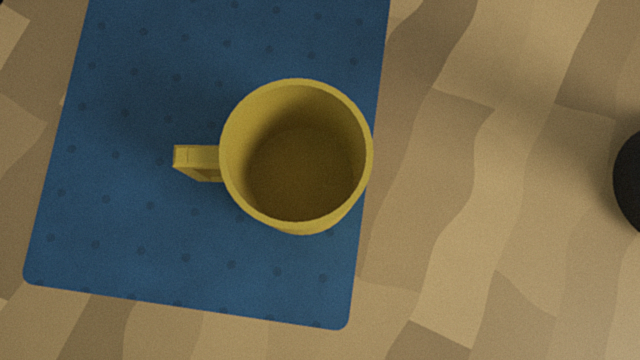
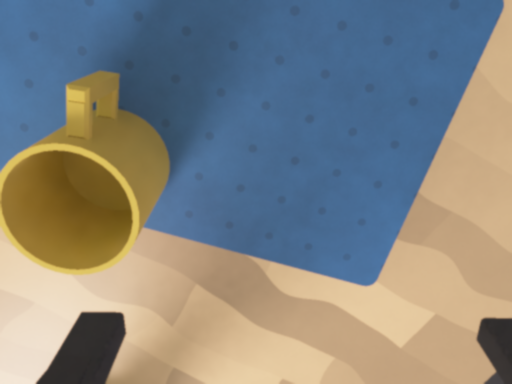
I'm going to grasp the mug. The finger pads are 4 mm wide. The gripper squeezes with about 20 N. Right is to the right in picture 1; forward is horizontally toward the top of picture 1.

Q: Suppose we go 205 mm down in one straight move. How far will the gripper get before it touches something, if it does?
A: All the way
